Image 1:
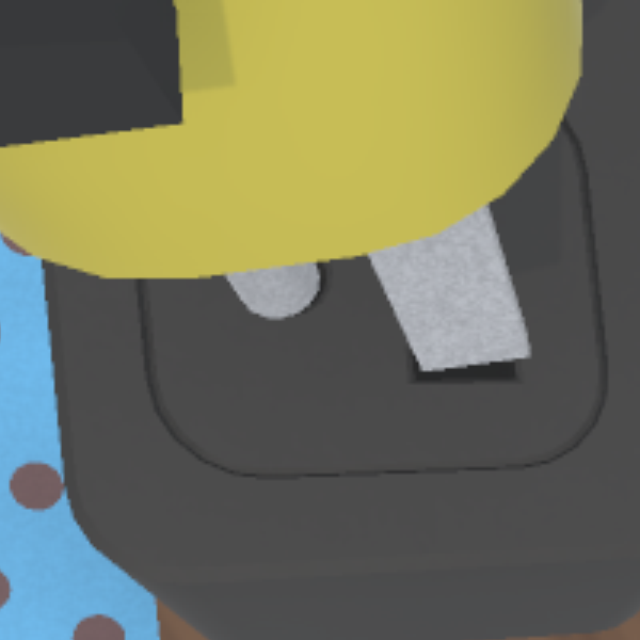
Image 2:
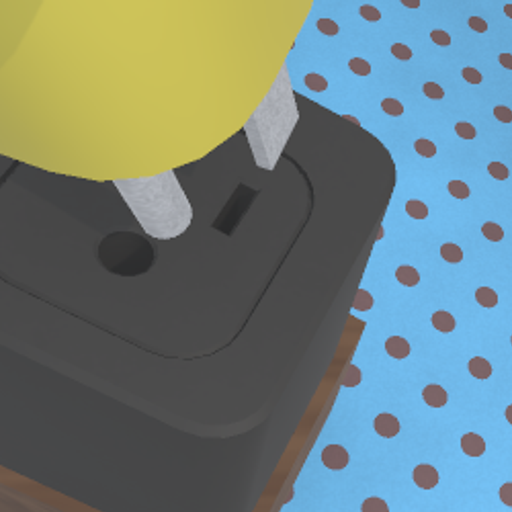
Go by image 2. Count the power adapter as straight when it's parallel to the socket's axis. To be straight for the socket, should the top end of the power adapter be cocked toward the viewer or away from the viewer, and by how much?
Away from the viewer, 5.6°

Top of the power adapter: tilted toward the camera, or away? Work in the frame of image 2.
Toward

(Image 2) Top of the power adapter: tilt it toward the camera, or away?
Away

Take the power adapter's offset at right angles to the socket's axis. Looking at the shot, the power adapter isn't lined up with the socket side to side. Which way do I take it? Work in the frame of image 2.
Left

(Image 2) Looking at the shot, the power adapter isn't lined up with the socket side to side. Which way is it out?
Right

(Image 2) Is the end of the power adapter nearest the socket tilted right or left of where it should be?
right

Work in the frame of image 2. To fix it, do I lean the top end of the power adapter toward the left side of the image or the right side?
Right side

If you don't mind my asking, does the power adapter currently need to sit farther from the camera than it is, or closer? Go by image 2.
farther

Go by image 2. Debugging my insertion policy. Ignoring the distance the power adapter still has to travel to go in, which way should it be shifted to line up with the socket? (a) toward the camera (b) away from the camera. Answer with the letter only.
b
